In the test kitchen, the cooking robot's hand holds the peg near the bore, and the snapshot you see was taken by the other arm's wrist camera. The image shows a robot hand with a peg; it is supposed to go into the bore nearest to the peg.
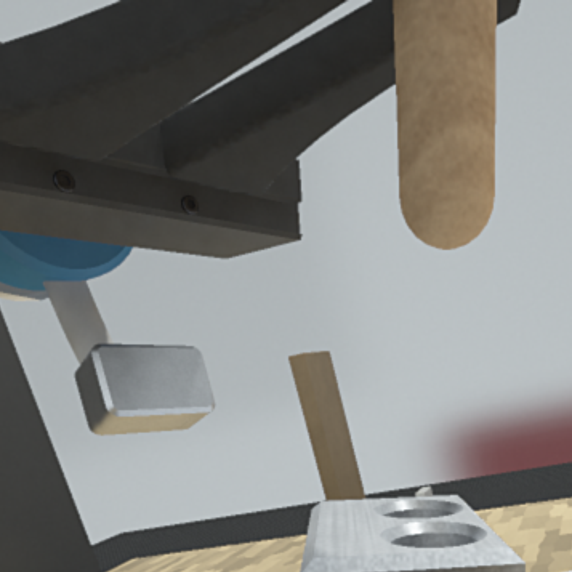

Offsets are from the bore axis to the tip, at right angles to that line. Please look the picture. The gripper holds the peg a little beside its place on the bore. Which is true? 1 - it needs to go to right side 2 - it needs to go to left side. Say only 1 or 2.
2
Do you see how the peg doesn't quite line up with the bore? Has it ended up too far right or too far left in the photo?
It's ended up too far right.
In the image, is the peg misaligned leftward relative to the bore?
No
